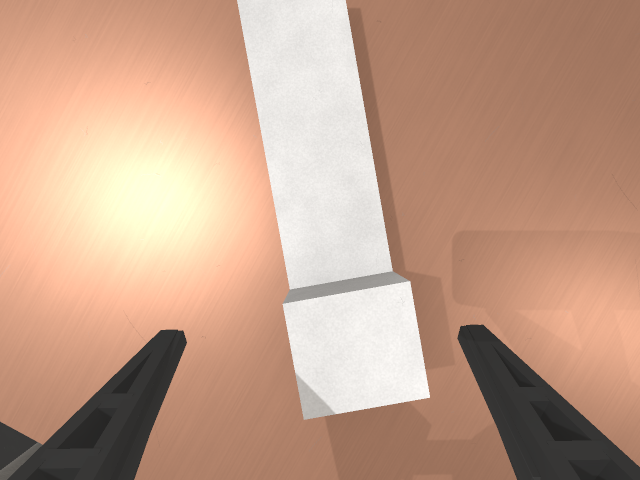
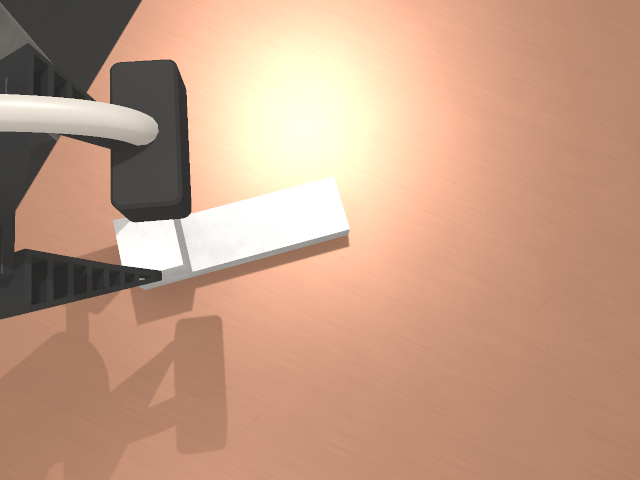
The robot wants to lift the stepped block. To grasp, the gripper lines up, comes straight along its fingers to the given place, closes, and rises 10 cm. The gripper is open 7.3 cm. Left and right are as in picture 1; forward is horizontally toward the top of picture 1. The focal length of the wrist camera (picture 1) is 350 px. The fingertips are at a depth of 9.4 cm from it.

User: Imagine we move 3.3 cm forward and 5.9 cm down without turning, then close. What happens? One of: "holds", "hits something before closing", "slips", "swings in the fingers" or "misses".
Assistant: holds

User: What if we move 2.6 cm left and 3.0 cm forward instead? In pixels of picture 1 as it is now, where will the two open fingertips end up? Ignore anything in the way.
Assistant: [86, 223] and [361, 219]

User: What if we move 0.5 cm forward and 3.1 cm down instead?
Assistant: [218, 294] and [424, 291]

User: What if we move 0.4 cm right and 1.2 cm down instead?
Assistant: [213, 323] and [455, 319]

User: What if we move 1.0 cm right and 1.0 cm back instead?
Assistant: [221, 372] and [493, 367]

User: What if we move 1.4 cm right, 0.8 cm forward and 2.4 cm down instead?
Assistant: [254, 290] and [472, 286]

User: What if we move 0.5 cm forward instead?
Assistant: [185, 318] and [458, 314]
